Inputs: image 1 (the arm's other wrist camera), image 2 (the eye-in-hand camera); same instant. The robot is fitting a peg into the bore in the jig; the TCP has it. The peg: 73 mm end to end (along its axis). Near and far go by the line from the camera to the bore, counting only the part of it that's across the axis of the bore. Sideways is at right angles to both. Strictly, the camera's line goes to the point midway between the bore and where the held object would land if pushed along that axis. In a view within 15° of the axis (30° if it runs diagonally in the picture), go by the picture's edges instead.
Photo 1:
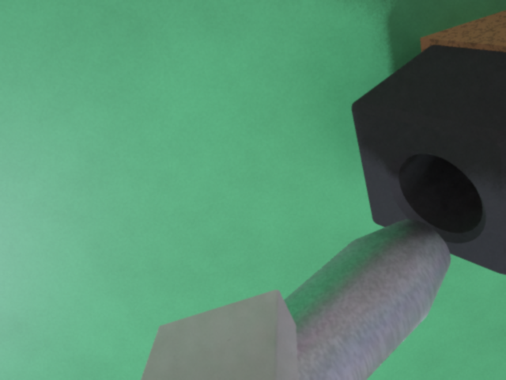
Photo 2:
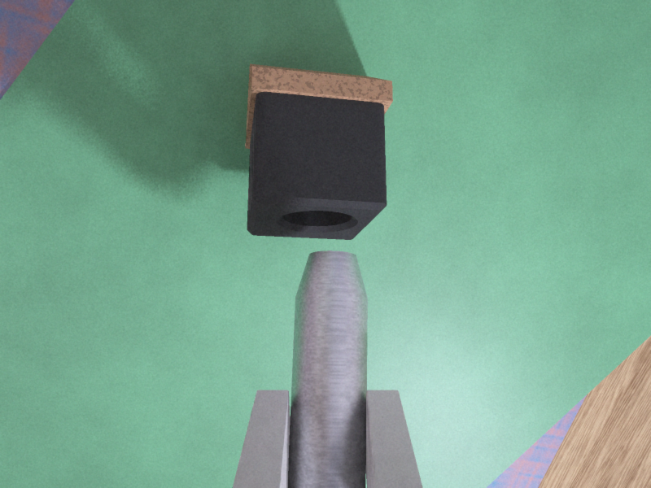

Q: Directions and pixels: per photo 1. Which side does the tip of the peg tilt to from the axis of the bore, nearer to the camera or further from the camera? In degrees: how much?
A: 1 deg further
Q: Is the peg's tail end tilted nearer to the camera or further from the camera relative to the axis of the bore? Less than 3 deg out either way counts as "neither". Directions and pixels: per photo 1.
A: neither
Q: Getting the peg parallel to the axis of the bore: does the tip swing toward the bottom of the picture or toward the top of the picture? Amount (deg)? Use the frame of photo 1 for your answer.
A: 1 deg up
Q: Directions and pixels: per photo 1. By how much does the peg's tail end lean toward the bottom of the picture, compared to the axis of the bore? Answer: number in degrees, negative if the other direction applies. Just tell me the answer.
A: -1
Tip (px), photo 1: (421, 246)
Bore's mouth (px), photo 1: (434, 198)
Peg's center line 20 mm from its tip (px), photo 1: (365, 299)
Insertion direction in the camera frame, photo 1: [0.72, -0.54, 0.43]
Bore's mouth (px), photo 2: (317, 222)
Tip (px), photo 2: (332, 255)
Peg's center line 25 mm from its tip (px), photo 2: (330, 337)
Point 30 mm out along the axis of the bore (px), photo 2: (316, 315)
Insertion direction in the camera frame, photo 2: [0.00, -0.97, 0.23]
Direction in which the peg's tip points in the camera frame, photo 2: [0.03, -0.97, 0.23]
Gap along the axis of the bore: 11.7 mm
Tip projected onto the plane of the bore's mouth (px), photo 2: (332, 219)
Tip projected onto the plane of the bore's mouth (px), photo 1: (450, 217)
